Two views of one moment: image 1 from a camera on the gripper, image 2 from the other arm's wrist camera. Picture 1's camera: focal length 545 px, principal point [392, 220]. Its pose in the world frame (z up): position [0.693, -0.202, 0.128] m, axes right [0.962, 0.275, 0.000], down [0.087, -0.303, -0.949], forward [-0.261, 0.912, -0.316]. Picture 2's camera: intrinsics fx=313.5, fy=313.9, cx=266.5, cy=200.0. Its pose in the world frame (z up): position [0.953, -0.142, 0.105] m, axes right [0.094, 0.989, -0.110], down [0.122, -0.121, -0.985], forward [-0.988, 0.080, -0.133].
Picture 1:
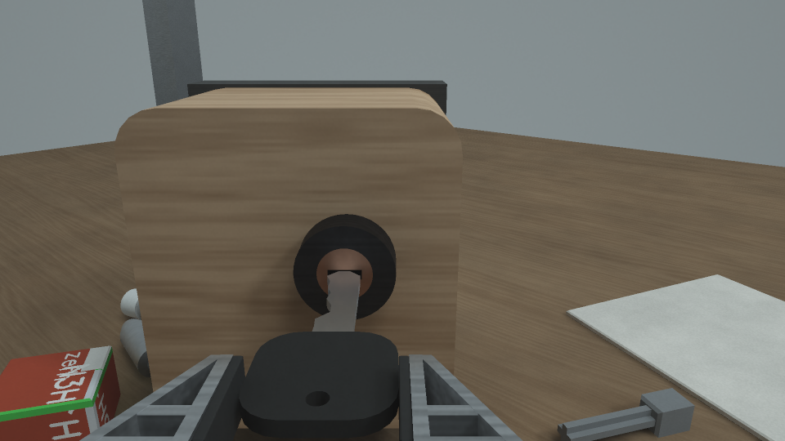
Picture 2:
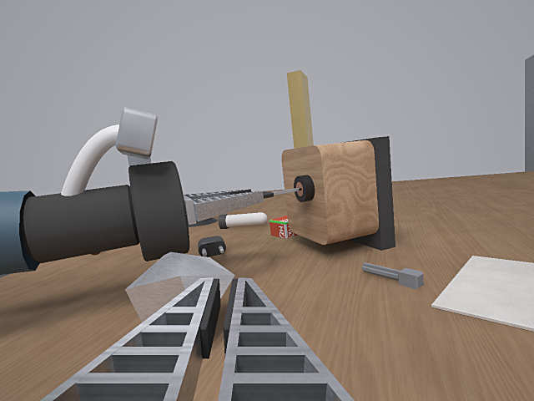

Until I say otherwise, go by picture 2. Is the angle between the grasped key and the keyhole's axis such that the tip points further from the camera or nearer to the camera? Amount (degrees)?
0°
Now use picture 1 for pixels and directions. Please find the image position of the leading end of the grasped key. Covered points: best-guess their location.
[344, 275]
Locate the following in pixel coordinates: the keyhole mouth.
[344, 274]
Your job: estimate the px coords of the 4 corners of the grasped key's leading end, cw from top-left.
[339, 270], [349, 270], [349, 279], [339, 279]
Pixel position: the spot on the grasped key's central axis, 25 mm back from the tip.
[334, 324]
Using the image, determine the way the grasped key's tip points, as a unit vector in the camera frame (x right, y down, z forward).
[0.00, -0.32, 0.95]
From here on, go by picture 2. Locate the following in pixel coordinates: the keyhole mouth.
[299, 189]
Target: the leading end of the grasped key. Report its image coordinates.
[299, 189]
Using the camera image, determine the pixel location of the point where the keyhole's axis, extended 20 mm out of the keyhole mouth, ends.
[281, 191]
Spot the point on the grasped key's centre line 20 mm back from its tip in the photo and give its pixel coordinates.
[281, 192]
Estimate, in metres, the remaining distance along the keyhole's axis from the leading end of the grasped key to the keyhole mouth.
0.000 m
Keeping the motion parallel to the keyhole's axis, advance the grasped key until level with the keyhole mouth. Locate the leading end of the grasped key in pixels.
[299, 189]
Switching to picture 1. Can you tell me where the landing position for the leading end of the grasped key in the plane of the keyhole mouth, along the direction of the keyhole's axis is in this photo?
[344, 274]
